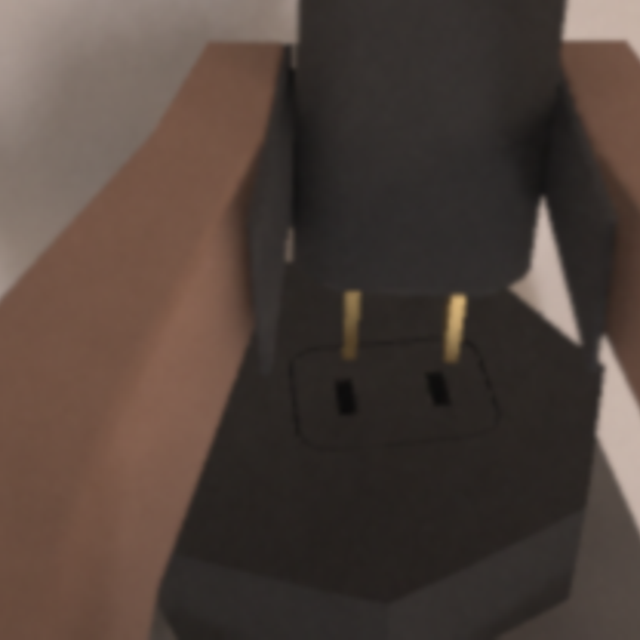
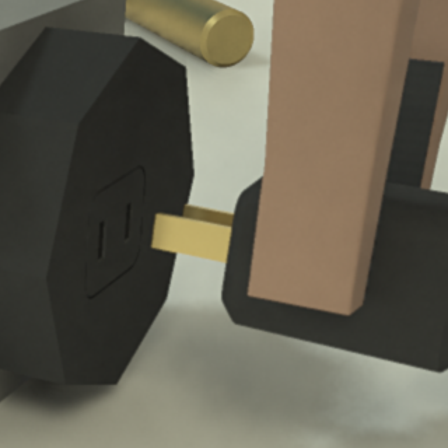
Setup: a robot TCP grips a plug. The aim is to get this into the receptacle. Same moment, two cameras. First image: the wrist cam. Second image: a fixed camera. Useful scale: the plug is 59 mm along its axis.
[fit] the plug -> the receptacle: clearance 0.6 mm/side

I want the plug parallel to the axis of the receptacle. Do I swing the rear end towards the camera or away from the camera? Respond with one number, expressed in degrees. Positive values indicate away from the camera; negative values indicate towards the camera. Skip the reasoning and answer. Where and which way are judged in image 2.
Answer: +3
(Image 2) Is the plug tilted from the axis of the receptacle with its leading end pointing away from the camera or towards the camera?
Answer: away
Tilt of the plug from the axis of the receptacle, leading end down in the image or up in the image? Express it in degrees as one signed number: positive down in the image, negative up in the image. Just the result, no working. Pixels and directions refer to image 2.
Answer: -1
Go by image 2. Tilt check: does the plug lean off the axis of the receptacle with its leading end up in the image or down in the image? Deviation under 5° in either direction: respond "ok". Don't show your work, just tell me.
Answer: ok
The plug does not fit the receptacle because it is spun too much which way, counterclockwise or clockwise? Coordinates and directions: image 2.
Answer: clockwise
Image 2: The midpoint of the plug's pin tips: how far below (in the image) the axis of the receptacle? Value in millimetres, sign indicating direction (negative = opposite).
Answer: -3.0
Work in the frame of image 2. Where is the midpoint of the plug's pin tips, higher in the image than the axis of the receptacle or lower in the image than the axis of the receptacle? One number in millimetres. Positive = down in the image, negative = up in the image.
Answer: -3.0
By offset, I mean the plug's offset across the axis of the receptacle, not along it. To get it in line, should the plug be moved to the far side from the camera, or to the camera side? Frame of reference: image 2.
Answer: To the far side from the camera, 1.6 mm.
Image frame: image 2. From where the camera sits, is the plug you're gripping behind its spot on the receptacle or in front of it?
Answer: In front
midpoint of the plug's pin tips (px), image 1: (399, 347)
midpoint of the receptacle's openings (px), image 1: (391, 390)
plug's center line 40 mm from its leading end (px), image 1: (423, 67)
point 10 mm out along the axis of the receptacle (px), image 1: (392, 336)
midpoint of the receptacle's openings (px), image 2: (115, 231)
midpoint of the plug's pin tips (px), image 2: (168, 224)
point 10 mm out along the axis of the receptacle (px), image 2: (163, 240)
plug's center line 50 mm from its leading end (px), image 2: (436, 279)
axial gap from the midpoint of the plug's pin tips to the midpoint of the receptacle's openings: 10.8 mm
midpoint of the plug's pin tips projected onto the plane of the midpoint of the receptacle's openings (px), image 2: (116, 215)
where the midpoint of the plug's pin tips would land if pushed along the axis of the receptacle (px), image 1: (398, 406)
